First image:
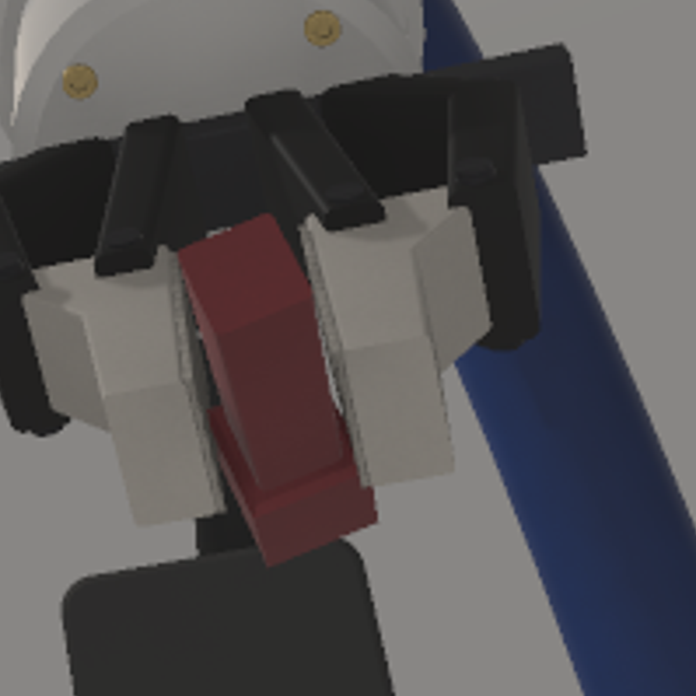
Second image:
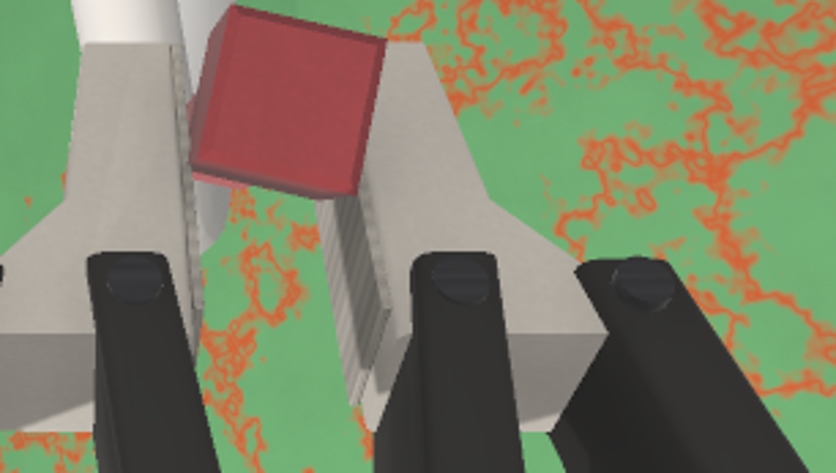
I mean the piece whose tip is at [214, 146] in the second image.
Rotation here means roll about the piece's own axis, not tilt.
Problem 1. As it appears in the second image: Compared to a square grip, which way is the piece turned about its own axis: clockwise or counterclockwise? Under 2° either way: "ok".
clockwise
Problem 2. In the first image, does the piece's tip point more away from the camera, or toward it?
toward
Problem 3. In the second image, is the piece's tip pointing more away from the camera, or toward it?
away
